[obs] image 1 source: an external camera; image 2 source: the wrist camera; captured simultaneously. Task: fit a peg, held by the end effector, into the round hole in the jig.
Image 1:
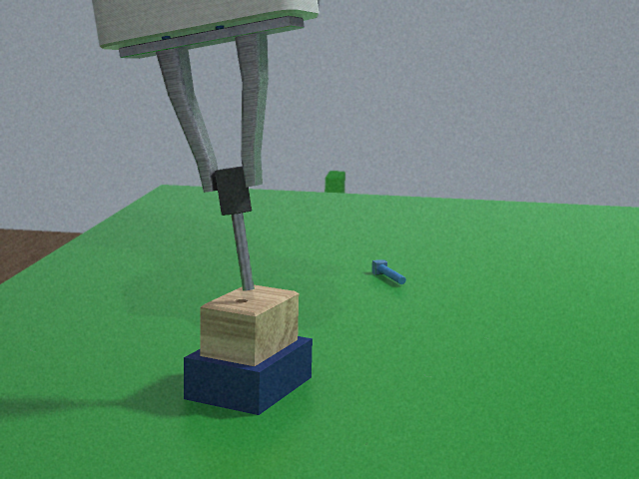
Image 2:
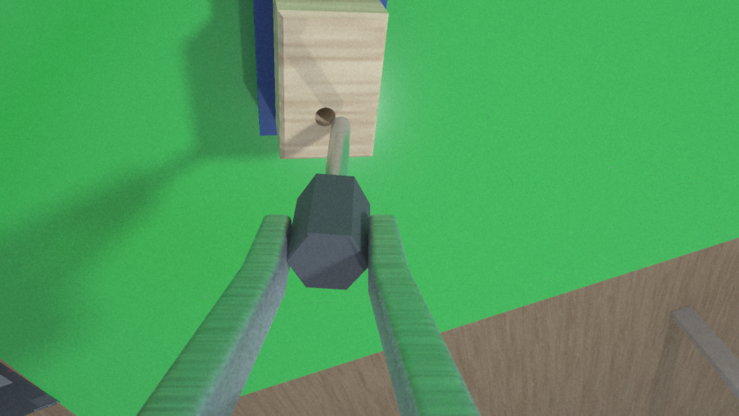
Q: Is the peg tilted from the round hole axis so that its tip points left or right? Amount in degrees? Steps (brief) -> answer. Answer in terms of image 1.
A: Tip at x=248, y=289
50 mm back along its center line: x=235, y=206
If it were straight, that would be at x=249, y=207
The difference has a component of 13.9 px left
At about 1.71 px/mm, that's 13.9 / 1.71 = 8.1 mm
Its tail end leans asin(8.1 / 50) = 9° that way, so its tip points right
Final answer: right, 9°

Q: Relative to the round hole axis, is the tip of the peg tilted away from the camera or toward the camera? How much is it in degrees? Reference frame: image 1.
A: toward, 7°

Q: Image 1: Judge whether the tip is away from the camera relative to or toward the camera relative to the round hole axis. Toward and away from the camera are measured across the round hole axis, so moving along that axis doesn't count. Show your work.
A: Image 1: tip at x=248, y=289, round hole at x=240, y=300
Image 2: tip at x=341, y=125, round hole at x=325, y=117
Let g be the gap along the axis, d the offset away from image 1's camera, and s the offset to the right in image 1
s ≈ 4.5 mm
In image 1 it looks 6.7 mm out along the axis: 0.96 g + 0.28 d = 6.7
In image 2 it looks 4.3 mm out along the axis: 0.49 g - 0.85 d - 0.2 s = 4.3
Solving: g = 7.5 mm, d = -1.8 mm
Final answer: toward

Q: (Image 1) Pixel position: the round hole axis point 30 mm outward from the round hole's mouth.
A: x=241, y=252

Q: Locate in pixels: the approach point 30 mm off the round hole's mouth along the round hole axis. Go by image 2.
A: x=337, y=161

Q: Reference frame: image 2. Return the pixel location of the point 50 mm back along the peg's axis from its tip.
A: x=333, y=207

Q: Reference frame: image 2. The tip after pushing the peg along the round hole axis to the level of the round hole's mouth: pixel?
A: x=338, y=115

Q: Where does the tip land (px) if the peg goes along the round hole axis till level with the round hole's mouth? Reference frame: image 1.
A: x=248, y=301

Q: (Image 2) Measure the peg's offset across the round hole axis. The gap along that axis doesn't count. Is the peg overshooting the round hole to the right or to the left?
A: right

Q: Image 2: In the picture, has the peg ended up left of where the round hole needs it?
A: No
